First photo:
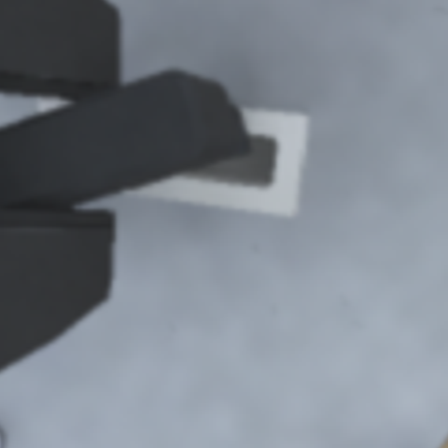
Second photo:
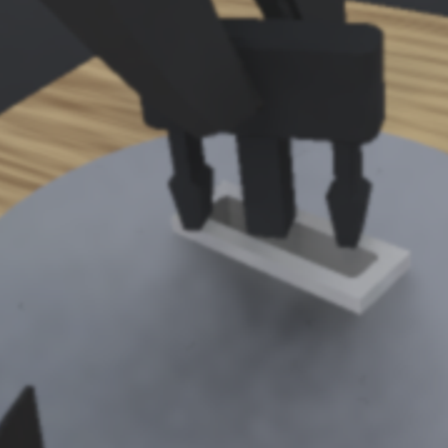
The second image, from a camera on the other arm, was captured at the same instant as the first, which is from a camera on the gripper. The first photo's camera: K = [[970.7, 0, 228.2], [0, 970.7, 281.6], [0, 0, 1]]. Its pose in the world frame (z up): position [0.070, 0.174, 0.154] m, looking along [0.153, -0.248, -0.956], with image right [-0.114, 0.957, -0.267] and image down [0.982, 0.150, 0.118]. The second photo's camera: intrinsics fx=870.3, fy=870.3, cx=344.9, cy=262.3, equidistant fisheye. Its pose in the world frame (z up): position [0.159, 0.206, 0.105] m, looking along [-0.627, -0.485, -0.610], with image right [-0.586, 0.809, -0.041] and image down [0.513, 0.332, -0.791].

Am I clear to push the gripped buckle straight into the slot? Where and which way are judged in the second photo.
No. Roll the gripped buckle 23.1 degrees clockwise, as seen from its back end. Move the gripped buckle 2 mm to the right and 1 mm away from the viewer. Then guide it straight in.

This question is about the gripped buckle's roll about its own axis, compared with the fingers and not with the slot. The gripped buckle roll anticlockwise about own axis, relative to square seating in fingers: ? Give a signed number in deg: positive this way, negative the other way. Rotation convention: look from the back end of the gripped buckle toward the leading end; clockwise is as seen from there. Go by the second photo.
19.1
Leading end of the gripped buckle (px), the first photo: [150, 160]
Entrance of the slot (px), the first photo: [163, 149]
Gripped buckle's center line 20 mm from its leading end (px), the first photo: [94, 159]
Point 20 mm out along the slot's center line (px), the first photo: [109, 147]
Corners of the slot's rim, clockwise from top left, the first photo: [59, 111], [279, 136], [272, 189], [54, 161]
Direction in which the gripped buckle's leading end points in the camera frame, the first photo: [0.26, -0.11, 0.96]
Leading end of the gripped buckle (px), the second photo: [272, 227]
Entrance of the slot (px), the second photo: [285, 233]
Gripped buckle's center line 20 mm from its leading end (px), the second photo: [261, 117]
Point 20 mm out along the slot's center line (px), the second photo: [274, 125]
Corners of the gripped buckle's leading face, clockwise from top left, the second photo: [195, 208], [365, 225], [356, 249], [181, 230]
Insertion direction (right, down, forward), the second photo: [0.04, 0.79, 0.61]
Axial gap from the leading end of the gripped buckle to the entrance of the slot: 2 mm
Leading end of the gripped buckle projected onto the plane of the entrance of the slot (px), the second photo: [273, 237]
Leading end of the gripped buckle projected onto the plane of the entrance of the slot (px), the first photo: [155, 160]
